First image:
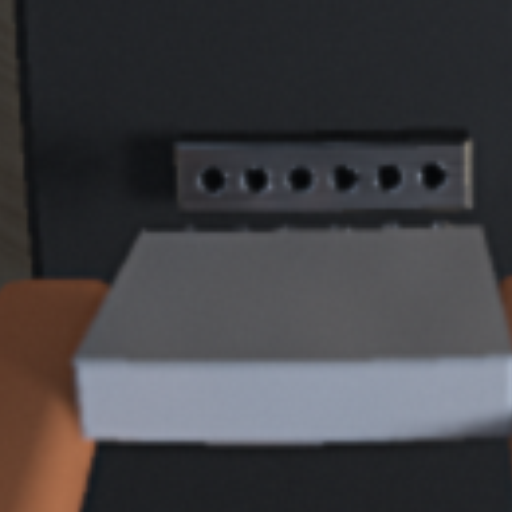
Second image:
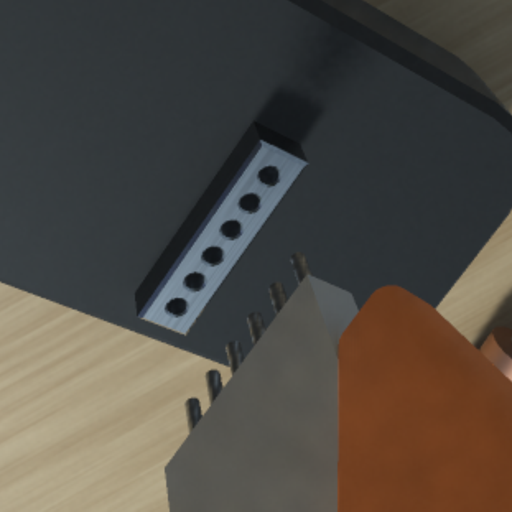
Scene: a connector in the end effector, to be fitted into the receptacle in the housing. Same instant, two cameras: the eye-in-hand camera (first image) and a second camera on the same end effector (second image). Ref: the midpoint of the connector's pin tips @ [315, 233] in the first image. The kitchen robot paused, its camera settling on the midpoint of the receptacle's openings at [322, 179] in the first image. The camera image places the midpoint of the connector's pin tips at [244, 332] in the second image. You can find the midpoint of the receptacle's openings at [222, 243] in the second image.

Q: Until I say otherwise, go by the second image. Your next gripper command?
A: It's lined up and straight, so slide it straight in.
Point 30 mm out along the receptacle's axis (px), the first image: [303, 314]
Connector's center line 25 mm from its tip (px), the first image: [297, 375]
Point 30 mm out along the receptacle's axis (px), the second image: [278, 467]
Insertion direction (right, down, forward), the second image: [-0.25, -0.41, 0.88]
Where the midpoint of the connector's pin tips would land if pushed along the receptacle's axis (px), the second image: [221, 243]
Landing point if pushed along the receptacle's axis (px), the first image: [323, 180]
